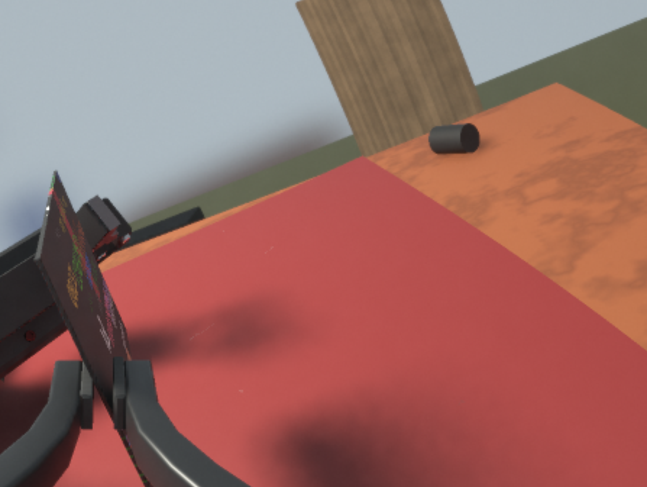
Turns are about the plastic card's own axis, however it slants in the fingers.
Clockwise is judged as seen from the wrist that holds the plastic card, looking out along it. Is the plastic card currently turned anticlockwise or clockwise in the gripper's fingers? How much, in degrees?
22.5° anticlockwise

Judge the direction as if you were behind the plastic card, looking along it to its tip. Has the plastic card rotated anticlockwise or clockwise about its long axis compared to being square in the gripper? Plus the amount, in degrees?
22.5° anticlockwise

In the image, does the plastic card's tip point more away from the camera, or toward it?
away

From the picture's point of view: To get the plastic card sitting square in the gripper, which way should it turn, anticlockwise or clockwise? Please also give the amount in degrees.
22.5° clockwise
